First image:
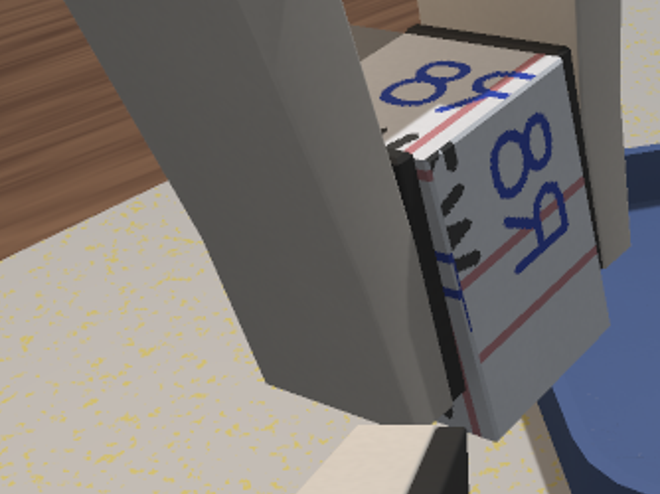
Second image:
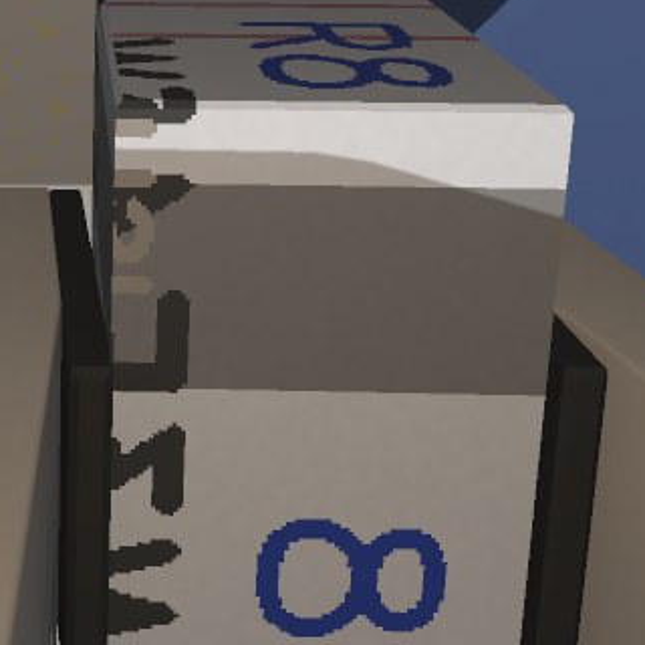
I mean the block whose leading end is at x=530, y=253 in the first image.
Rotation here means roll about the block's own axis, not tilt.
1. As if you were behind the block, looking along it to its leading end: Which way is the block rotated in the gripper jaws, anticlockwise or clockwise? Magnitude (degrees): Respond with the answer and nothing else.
clockwise, 2°
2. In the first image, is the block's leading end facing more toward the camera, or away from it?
toward
